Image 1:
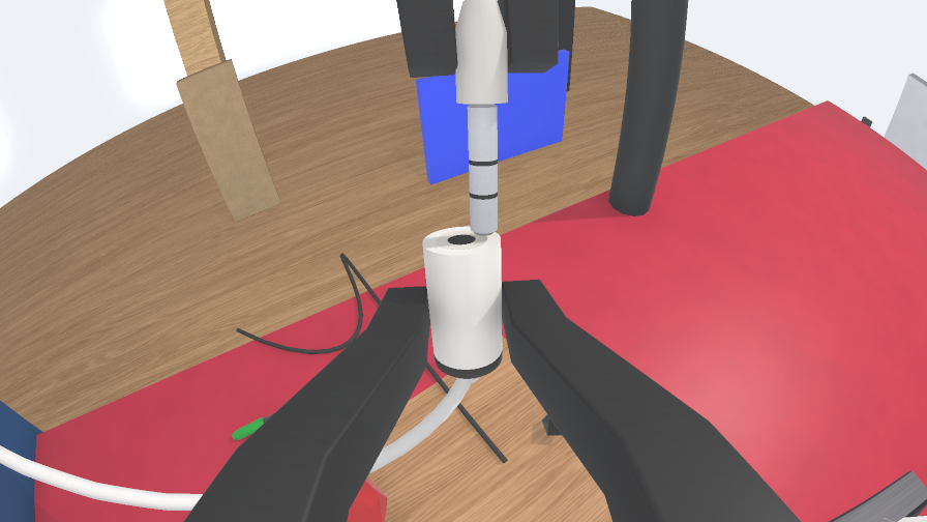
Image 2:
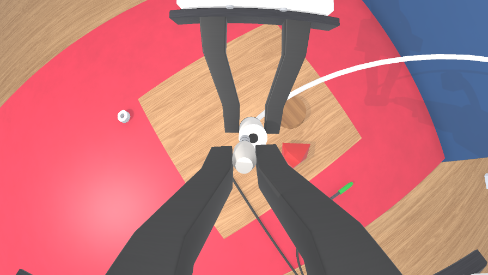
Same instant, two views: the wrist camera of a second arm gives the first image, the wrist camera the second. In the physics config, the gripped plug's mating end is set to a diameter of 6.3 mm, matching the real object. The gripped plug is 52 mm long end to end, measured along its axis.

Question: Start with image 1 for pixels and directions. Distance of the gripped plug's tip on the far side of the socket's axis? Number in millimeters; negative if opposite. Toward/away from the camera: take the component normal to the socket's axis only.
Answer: +0.7
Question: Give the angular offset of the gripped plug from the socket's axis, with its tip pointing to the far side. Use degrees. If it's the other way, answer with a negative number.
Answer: +2
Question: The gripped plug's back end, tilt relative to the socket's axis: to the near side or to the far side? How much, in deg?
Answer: 2 degrees to the near side
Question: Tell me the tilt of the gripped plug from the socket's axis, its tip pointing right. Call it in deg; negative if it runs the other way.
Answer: -1
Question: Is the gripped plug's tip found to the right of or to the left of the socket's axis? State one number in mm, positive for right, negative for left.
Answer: +5.3
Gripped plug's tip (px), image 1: (483, 232)
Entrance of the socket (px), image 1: (461, 239)
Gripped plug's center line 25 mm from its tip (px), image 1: (482, 124)
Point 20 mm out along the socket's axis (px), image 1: (456, 154)
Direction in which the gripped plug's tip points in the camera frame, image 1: [0.03, 0.90, 0.44]
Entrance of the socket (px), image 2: (253, 138)
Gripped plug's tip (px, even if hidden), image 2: (244, 139)
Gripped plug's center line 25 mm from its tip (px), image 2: (244, 149)
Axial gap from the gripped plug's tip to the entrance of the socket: 1.4 mm
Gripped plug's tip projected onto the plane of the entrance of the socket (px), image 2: (244, 138)
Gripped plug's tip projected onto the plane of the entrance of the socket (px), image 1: (484, 237)
